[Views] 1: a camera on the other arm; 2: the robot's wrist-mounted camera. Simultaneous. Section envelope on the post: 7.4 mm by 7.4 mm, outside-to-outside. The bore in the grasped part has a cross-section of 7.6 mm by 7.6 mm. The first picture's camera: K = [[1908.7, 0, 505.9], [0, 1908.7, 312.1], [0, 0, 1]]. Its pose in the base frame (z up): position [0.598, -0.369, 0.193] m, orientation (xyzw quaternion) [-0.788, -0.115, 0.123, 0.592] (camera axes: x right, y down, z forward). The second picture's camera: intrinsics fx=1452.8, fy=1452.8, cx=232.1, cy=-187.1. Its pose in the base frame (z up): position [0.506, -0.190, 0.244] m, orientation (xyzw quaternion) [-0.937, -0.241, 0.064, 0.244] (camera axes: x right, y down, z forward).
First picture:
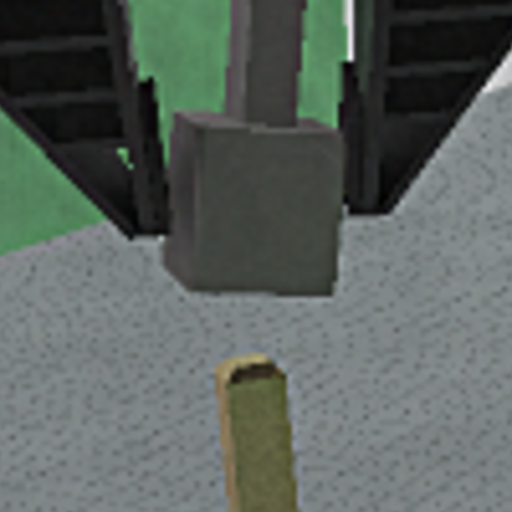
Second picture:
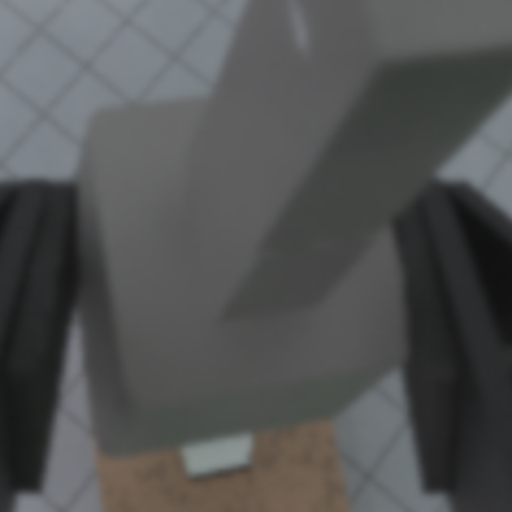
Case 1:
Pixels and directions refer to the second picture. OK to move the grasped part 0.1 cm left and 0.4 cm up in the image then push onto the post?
Not yet. Swing the grasped part's tail end 10° left and 3° down in the image, pivoting on its leading end. Then make that move, and push it straight on.
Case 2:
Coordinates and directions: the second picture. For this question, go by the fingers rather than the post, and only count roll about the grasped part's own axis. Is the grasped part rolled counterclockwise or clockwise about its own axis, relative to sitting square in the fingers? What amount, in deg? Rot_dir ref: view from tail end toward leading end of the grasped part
11° counterclockwise
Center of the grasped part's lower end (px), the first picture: (246, 281)
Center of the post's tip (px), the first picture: (248, 359)
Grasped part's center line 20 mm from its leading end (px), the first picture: (259, 112)
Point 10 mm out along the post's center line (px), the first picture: (240, 280)
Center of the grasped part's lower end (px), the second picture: (201, 308)
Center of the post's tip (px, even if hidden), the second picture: (196, 283)
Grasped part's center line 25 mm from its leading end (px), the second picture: (269, 198)
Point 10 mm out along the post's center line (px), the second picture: (193, 255)
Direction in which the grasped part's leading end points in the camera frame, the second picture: [-0.17, 0.53, 0.83]
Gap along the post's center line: 1.1 cm
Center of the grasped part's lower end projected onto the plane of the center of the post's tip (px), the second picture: (204, 335)
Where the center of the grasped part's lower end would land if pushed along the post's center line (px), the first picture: (255, 368)
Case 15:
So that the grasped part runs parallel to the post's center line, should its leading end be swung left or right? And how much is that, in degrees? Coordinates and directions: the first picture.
10° right
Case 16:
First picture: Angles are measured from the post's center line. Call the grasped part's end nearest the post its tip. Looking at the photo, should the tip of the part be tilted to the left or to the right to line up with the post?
To the right.
